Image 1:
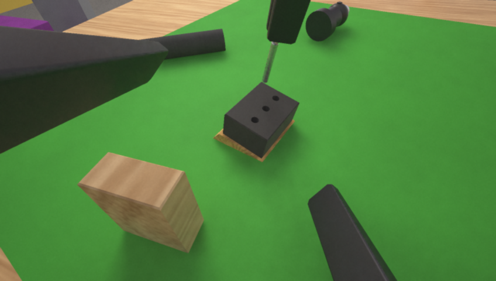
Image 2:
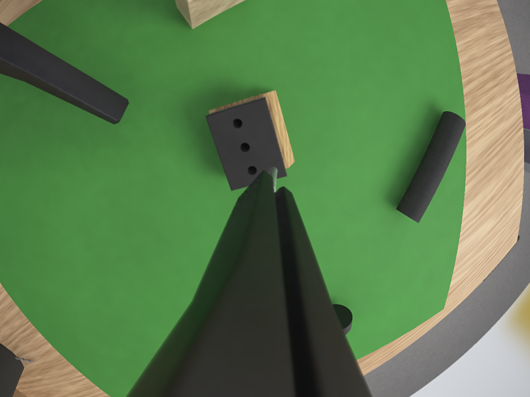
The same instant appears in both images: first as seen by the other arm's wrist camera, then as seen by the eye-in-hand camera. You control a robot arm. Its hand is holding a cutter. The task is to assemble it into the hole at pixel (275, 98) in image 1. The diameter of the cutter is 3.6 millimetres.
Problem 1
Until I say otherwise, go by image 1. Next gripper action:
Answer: Tilt the cutter's rear end 5 deg further from the camera, pivoting on its leading end. Move the cutter 9.2 mm to the right and 3.8 mm nearer to the camera. Then slide it straight in.
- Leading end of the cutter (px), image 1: x=264, y=81
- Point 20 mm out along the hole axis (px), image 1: x=284, y=70
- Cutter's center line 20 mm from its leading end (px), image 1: x=272, y=52
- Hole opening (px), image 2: x=252, y=170
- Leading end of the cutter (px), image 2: x=273, y=170
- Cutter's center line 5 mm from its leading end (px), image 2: x=272, y=173
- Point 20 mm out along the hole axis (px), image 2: x=249, y=186
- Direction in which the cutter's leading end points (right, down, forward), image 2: [0.07, -0.36, 0.93]
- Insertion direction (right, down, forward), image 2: [0.00, -0.41, 0.91]
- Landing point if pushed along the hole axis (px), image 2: x=272, y=165
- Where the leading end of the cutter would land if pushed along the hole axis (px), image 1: x=262, y=90
